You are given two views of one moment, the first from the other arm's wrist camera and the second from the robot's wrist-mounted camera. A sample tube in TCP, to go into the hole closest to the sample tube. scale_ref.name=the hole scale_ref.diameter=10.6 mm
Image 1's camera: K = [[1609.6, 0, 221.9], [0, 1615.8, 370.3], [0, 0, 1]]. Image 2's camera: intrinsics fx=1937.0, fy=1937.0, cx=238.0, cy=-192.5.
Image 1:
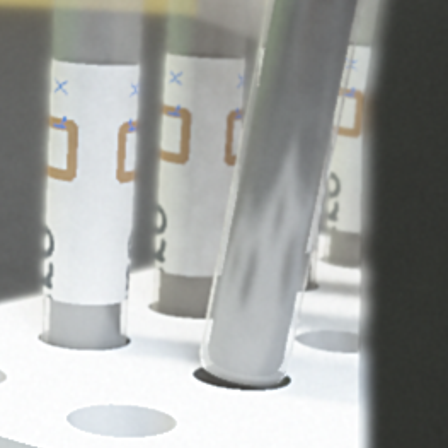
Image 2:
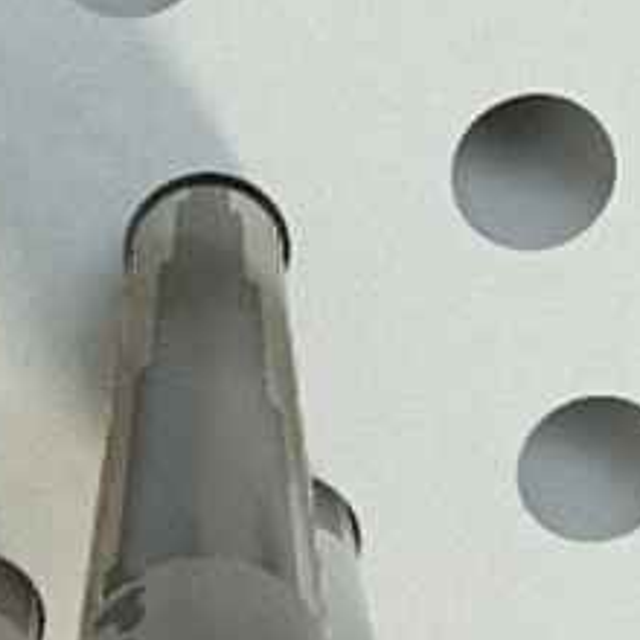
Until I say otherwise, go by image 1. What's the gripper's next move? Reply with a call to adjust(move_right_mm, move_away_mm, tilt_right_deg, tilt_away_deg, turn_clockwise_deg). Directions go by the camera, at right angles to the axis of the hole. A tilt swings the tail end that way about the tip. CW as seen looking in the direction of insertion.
adjust(0.0, 0.0, -7, 3, 0)
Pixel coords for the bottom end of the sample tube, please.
(242, 370)
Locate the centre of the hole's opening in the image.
(241, 377)
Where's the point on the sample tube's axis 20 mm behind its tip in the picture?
(278, 186)
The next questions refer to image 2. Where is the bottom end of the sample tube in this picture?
(207, 256)
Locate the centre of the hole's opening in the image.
(207, 251)
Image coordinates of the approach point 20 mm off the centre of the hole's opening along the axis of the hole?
(223, 410)
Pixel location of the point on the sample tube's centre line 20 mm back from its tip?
(206, 372)
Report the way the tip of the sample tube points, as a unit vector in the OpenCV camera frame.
[-0.01, -0.07, 1.00]
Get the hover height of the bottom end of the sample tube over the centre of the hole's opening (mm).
0.7 mm
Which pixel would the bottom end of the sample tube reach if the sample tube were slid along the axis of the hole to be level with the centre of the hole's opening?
(206, 251)
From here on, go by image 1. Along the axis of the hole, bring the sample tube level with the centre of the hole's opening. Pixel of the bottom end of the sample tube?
(241, 377)
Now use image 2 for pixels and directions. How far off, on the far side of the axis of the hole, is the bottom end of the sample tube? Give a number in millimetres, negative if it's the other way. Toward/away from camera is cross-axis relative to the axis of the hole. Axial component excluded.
0.0
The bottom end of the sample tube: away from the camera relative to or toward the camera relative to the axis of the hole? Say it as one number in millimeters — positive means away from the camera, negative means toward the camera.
0.0
